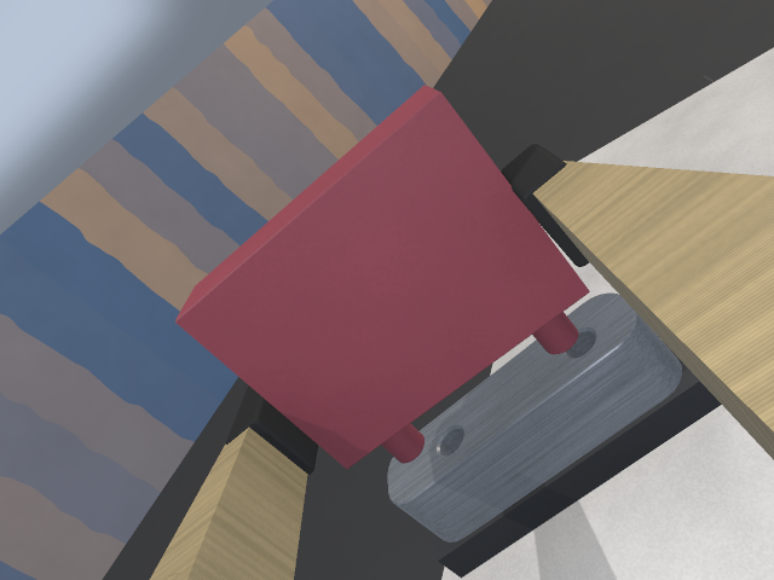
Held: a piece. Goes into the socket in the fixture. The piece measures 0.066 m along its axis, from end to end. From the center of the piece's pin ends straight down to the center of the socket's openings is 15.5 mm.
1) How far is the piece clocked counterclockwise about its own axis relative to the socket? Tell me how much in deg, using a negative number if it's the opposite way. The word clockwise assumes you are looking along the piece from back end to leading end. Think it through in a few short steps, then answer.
Across its leading end, its midline runs from (399, 458) to (577, 330)
Matched to the socket, that would run from (398, 455) to (579, 333)
So it's rolled about 3° counterclockwise
So: 3
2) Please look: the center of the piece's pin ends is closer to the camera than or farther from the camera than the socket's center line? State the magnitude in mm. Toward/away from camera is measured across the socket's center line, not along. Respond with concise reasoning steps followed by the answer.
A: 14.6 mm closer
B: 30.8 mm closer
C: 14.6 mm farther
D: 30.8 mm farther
Leading end at (485, 397), socket at (511, 393)
Gap along the axis ≈ 15.5 mm
Pushed straight in, it lands at (523, 432)
Its miss has a component of 34.4 px closer to the camera
Scale that way ≈ 2.35 px/mm
Offset = 34.4 / 2.35 = 14.6 mm
So: A
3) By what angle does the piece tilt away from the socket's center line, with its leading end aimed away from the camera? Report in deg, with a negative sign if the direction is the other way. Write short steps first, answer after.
Leading end at (485, 397)
50 mm back along its center line: (351, 255)
If it were straight, that would be at (339, 265)
The difference has a component of 1.5 px closer to the camera
At about 1.15 px/mm, that's 1.5 / 1.15 = 1.3 mm
Its back end leans asin(1.3 / 50) = 1° that way, so its leading end points farther from the camera
So: 1
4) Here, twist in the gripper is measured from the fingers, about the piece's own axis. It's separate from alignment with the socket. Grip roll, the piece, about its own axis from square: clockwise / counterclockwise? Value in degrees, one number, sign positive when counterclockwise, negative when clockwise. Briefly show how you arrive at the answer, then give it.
Across its leading end, its midline runs from (399, 458) to (577, 330)
Square in the fingers, that would run from (398, 454) to (580, 334)
So it's rolled about 3° counterclockwise
So: 3
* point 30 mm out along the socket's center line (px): (441, 328)
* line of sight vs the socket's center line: 54°
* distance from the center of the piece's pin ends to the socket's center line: 15.6 mm
